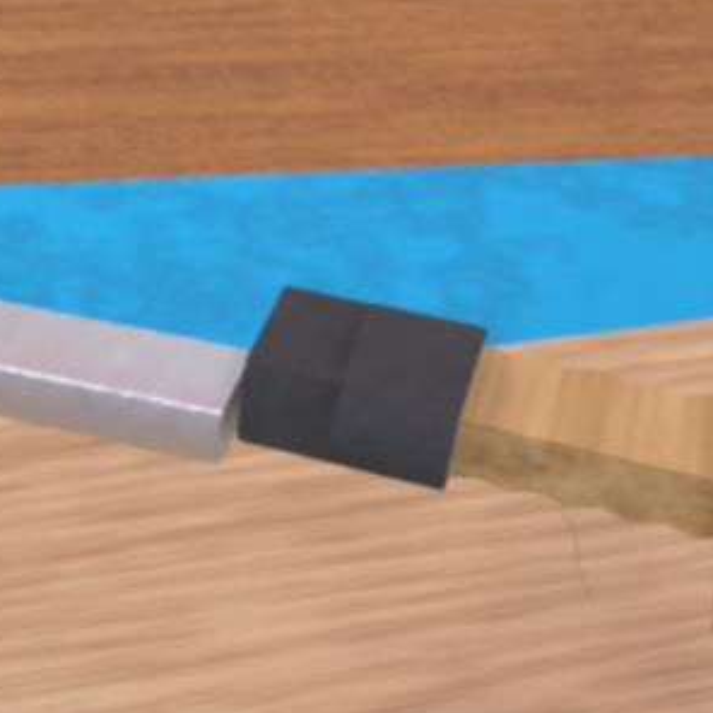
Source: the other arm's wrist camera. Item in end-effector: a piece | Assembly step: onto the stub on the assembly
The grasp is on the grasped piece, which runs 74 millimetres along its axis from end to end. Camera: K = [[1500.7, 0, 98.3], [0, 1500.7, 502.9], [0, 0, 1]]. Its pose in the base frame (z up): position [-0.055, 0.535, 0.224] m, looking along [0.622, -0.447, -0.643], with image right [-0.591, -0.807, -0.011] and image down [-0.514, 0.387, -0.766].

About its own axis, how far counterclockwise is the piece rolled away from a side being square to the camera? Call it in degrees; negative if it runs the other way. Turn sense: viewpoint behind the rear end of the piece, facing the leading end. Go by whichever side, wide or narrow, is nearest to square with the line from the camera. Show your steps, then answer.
Across its leading end, its midline runs from [255, 402] to [266, 318]
Square to the camera, that would run from [249, 410] to [272, 311]
So it's rolled about 34° counterclockwise
Answer: 34
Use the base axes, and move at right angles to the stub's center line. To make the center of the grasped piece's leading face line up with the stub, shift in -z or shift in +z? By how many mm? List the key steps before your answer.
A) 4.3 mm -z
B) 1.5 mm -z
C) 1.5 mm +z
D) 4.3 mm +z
Move down in the image ≈ 6.2 mm, along [-0.32, 0.49, -0.81]
Move away from the camera ≈ -1.2 mm, along [0.44, -0.68, -0.59]
z: 6.2 × -0.81 + -1.2 × -0.59 = -4.3 mm
Answer: A
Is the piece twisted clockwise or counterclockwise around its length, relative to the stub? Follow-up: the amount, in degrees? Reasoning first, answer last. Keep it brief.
Across its leading end, its midline runs from [255, 402] to [266, 318]
Matched to the stub, that would run from [256, 401] to [265, 319]
So it's rolled about 2° clockwise
Answer: 2° clockwise
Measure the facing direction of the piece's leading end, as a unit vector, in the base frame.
[0.83, 0.55, 0.04]
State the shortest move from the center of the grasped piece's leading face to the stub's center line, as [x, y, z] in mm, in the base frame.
[-2.6, 3.9, -4.3]
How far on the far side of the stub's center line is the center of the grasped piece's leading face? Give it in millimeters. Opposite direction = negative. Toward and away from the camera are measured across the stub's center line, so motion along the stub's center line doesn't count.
1.2
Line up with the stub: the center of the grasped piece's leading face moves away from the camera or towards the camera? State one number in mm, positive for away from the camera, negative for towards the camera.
-1.2
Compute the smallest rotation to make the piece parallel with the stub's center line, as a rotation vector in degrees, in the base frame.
[-1, 2, 0]
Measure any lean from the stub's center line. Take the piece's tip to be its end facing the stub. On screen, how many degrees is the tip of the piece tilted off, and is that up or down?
2°, up
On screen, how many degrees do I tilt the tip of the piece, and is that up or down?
2°, down
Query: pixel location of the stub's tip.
[236, 407]
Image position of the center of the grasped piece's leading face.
[260, 361]
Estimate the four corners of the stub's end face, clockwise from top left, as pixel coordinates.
[254, 348], [251, 402], [218, 467], [221, 412]
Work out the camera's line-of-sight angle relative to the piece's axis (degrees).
80
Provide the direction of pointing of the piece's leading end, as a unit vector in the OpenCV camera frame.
[-0.94, -0.25, 0.25]
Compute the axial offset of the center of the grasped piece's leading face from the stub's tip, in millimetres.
1.5
